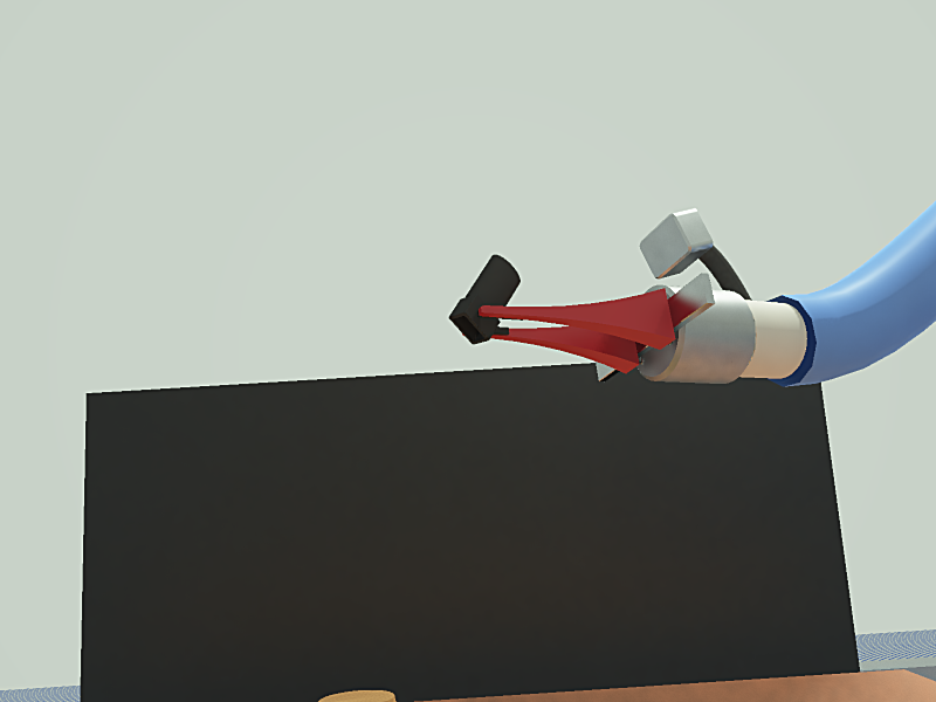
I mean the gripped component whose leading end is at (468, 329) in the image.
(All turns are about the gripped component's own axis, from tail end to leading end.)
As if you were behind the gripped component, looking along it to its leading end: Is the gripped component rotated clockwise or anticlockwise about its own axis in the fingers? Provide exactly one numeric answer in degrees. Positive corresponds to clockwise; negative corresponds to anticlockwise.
-22
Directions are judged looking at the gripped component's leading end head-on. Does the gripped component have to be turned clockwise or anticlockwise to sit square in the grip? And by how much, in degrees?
22° anticlockwise
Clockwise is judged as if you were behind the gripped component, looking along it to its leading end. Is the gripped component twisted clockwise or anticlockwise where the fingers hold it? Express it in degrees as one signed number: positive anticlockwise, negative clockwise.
22
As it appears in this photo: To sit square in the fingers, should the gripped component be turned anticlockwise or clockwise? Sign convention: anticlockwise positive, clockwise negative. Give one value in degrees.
22
